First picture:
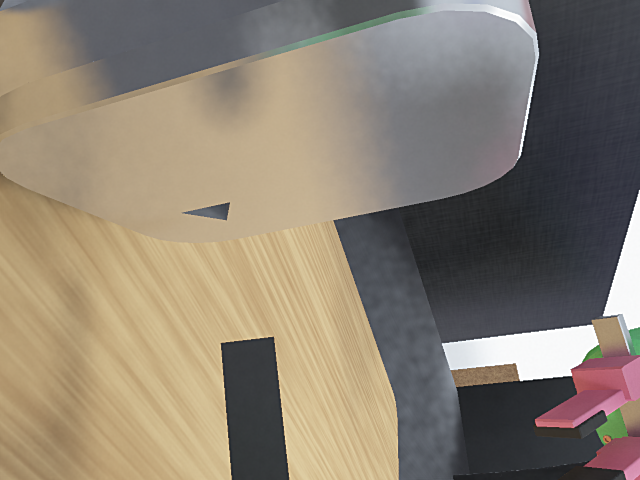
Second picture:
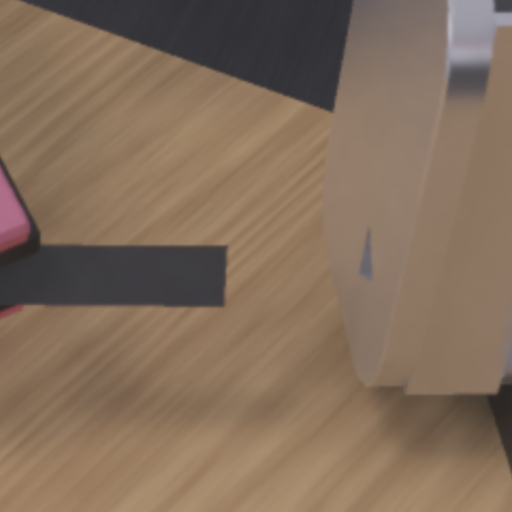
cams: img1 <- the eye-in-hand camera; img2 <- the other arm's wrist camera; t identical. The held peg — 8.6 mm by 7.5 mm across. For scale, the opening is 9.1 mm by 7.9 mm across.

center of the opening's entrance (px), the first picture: [212, 212]
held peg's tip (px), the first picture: [247, 341]
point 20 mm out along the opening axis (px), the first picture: [219, 331]
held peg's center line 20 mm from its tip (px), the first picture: [260, 469]
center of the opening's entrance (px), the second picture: [366, 259]
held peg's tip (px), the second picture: [223, 276]
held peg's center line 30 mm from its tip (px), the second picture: [15, 274]
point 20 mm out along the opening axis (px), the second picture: [228, 263]
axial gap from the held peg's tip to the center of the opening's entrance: 22 mm
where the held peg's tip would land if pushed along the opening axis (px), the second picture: [376, 272]
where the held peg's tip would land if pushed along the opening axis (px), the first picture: [238, 218]
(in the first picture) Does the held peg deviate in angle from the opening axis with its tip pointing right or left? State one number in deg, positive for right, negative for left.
-1
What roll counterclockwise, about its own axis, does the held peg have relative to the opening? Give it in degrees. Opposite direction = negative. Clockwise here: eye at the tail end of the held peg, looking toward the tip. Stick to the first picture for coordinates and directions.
-23
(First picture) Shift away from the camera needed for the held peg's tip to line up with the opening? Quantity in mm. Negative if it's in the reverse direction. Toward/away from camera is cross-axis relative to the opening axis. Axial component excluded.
-4
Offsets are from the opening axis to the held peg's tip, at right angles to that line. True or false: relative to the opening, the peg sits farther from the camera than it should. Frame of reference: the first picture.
True
